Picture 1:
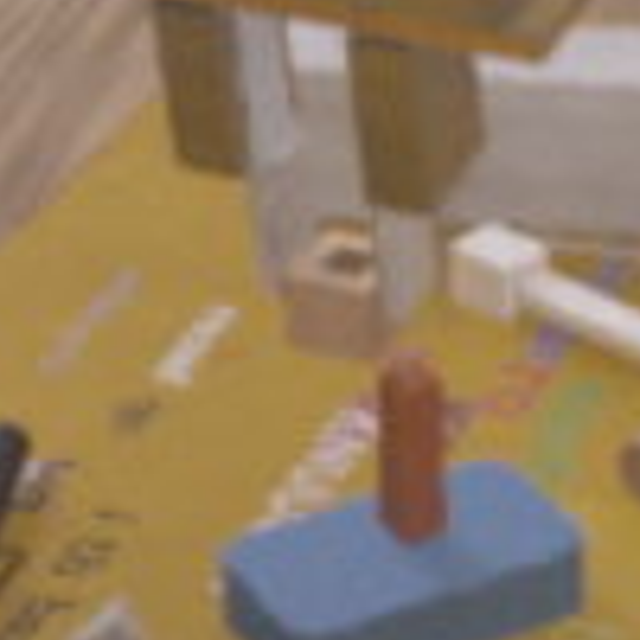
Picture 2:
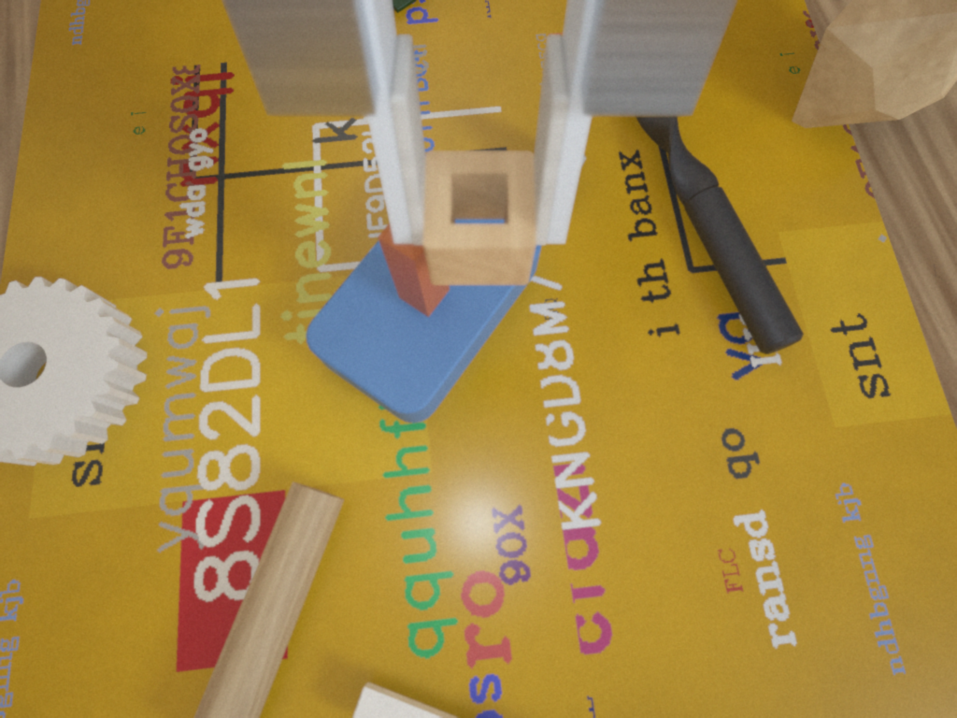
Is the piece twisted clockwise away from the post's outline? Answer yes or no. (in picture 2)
No
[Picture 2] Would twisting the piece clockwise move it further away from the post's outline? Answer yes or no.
No
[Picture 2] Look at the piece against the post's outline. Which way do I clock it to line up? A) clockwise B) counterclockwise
A
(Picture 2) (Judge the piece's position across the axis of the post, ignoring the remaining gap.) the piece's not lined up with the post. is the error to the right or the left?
to the right
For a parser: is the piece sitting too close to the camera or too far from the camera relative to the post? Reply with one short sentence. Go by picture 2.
It is too close to the camera.
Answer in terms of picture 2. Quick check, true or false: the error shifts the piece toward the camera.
True
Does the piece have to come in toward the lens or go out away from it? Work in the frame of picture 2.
out
